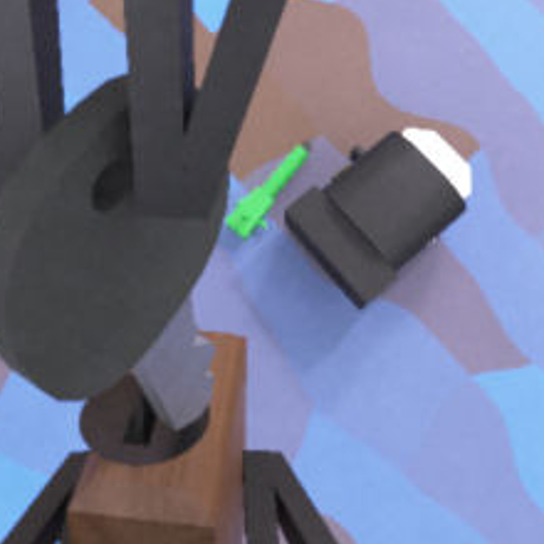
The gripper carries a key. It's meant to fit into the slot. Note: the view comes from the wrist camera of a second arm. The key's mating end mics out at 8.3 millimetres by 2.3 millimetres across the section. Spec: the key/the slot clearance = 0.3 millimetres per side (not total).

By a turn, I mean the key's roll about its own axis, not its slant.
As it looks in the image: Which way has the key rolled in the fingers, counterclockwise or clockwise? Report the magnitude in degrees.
27° clockwise

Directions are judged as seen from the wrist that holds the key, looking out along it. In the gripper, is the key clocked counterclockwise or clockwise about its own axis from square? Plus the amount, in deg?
27° clockwise

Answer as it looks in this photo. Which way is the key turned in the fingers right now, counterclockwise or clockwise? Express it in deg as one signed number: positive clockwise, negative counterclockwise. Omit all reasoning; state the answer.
27

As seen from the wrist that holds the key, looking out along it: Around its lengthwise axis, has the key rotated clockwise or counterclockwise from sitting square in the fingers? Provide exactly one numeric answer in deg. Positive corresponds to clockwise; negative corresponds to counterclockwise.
27
